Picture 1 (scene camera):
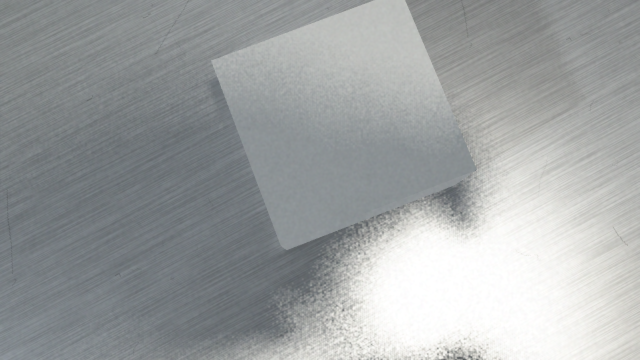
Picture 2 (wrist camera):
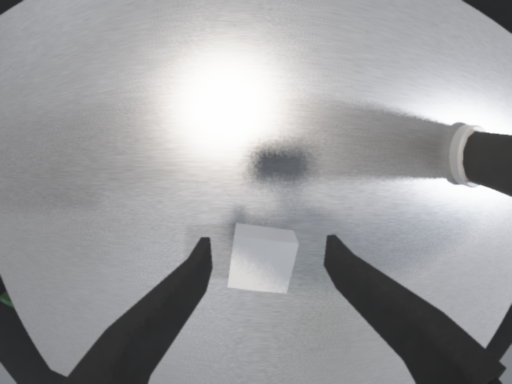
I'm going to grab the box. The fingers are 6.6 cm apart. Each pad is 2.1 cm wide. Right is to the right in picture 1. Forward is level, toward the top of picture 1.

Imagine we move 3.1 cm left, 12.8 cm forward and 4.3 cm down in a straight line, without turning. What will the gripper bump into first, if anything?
Nothing
